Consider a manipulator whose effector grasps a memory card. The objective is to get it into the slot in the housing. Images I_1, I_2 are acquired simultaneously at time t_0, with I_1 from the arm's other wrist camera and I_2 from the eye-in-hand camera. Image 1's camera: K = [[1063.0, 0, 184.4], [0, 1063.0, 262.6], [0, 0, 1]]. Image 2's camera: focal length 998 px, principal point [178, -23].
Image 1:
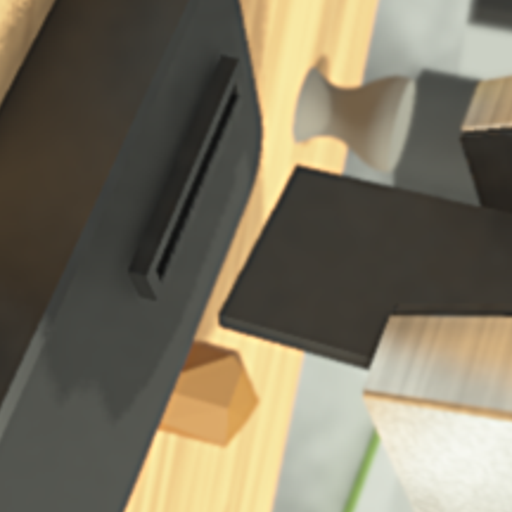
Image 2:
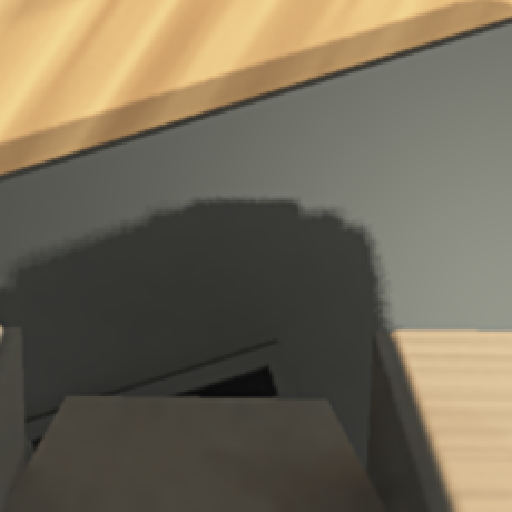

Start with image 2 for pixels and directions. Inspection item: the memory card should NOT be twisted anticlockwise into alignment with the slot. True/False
False

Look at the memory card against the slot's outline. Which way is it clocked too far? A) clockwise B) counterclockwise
A

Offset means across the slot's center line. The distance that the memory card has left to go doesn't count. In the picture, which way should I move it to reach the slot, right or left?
left

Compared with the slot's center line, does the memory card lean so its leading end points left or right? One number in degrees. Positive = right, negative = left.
0

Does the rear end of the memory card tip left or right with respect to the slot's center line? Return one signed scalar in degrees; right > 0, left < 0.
0

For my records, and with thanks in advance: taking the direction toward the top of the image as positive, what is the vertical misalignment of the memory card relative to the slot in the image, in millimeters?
+3 mm

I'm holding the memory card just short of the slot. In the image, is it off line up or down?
up
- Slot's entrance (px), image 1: [200, 177]
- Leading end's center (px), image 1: [258, 240]
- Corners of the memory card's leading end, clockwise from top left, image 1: [295, 163], [294, 176], [217, 327], [216, 313]
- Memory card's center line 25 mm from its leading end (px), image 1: [493, 301]
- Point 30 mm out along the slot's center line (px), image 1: [473, 243]
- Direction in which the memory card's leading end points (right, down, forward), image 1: [-0.92, -0.25, 0.30]
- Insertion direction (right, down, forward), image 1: [-0.92, -0.25, 0.31]
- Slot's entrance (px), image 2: [154, 419]
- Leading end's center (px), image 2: [196, 409]
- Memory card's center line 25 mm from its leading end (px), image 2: [195, 501]
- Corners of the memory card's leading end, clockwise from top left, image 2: [66, 395], [327, 399], [327, 423], [66, 419]
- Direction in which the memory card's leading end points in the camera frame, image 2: [0.02, 0.18, 0.98]
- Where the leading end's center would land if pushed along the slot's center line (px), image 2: [196, 388]
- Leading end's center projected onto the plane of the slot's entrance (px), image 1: [187, 222]

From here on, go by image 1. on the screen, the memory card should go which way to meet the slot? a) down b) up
b

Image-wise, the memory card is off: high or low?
Low
